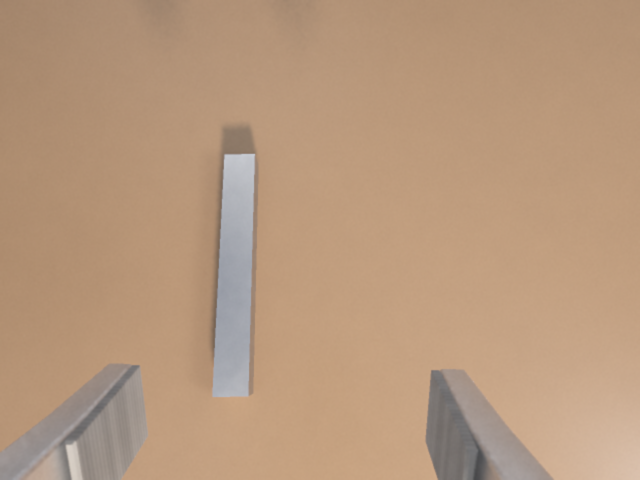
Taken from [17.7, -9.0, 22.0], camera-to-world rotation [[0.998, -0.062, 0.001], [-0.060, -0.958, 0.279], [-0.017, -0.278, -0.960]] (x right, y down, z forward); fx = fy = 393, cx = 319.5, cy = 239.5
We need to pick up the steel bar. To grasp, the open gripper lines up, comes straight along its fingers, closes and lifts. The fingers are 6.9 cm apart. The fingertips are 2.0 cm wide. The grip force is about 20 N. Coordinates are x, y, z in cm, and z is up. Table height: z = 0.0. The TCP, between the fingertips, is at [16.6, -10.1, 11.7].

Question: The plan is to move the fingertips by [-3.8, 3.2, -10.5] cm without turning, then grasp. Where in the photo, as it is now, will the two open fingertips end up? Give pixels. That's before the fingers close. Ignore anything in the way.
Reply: [164, 317] and [296, 319]

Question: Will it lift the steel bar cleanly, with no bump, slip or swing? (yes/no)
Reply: yes
